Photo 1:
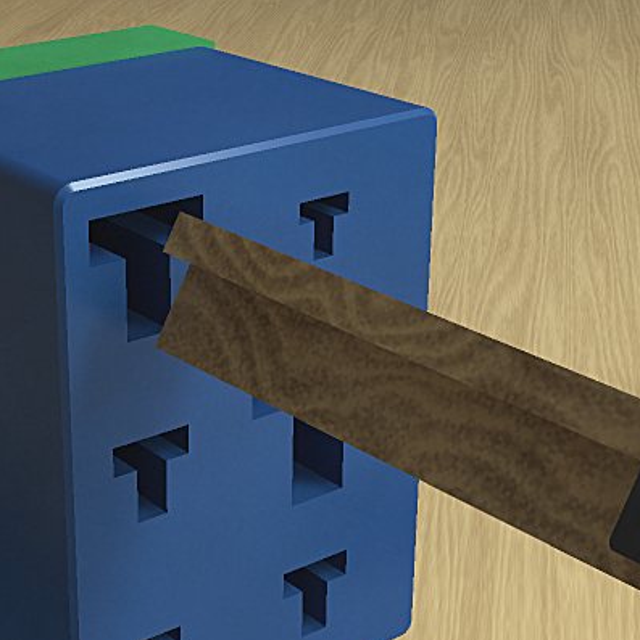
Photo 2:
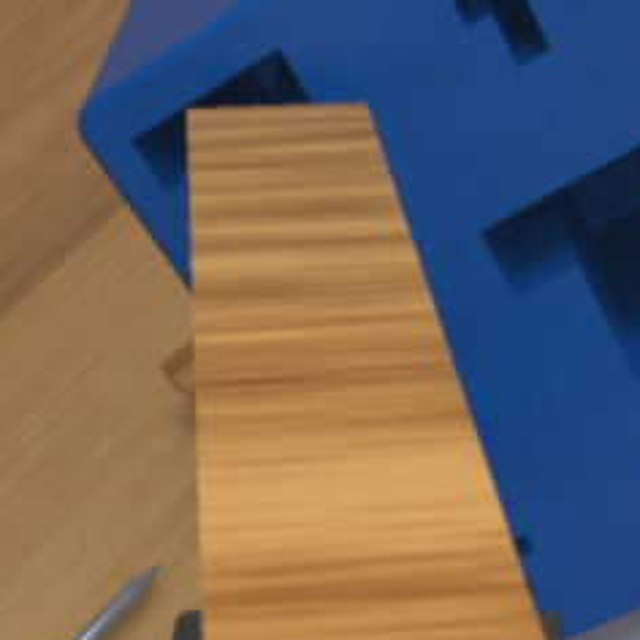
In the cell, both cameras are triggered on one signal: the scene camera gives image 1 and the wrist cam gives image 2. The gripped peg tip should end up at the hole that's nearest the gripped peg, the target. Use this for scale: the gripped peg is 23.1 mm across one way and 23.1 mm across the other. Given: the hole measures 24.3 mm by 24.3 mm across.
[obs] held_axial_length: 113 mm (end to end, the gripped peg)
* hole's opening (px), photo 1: (148, 272)
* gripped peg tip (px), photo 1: (196, 291)
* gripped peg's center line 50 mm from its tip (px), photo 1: (416, 391)
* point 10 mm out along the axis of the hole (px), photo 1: (181, 288)
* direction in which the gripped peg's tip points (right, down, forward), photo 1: [-0.65, -0.32, 0.69]
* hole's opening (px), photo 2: (252, 172)
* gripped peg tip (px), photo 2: (280, 194)
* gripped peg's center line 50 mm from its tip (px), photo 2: (311, 378)
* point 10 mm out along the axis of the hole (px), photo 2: (248, 201)
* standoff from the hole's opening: 9 mm
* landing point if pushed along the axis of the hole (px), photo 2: (283, 169)
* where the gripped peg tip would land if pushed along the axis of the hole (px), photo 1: (166, 277)

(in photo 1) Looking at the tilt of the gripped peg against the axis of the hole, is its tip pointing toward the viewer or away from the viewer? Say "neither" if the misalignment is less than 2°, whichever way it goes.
toward

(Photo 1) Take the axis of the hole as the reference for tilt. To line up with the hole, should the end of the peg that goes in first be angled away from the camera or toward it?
away

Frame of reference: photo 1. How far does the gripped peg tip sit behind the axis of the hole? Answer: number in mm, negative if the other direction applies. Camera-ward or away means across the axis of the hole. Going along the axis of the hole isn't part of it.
4

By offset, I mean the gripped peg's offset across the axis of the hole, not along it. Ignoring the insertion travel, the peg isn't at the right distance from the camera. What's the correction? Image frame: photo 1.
Bring it closer to the camera.

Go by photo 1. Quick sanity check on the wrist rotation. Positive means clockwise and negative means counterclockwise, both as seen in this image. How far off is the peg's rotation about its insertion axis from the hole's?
30°

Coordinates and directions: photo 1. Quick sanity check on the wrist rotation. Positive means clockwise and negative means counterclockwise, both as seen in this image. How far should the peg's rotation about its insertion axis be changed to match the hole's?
-30°
